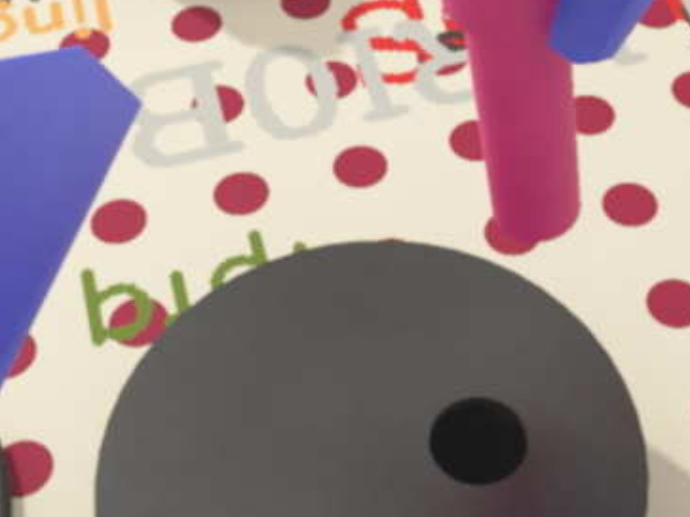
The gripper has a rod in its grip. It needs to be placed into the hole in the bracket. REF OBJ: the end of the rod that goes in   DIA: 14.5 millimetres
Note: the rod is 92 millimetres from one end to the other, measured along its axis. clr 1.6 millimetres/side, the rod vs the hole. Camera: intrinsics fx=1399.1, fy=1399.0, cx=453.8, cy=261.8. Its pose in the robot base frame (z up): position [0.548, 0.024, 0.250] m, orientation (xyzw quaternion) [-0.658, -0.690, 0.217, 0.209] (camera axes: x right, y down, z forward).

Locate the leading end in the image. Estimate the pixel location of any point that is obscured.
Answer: (537, 213)
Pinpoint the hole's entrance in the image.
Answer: (478, 440)
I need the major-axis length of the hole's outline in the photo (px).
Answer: 99
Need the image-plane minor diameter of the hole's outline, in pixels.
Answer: 88
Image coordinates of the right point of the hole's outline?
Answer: (527, 443)
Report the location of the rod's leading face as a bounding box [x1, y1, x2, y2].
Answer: [505, 187, 569, 239]
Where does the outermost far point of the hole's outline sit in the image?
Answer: (481, 397)
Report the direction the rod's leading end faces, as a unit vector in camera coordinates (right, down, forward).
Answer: [0.11, 0.55, 0.83]
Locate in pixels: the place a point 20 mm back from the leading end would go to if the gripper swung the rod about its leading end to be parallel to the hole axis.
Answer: (543, 133)
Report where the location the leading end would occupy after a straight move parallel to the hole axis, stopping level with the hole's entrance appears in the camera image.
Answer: (526, 344)
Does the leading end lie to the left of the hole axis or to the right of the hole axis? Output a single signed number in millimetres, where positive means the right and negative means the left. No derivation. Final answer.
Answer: 7.7
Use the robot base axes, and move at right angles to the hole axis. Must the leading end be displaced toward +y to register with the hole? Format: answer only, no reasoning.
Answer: No
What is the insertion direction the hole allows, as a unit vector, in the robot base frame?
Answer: [0.00, 0.00, -1.00]
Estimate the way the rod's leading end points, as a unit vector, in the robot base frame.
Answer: [-0.03, 0.11, -0.99]
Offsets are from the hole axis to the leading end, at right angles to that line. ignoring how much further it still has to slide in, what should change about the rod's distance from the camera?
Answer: make it closer
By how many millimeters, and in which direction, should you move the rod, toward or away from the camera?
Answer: 20.8 mm toward the camera
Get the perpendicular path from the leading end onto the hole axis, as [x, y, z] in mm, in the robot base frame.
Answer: [20.6, -8.2, 0.0]
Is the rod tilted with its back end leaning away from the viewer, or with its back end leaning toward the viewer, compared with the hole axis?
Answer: Toward
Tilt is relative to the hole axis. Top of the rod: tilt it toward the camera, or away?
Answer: Away
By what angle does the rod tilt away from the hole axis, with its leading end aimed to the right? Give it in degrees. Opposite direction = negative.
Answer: 6
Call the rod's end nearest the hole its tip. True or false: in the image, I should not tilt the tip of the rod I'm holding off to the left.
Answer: False
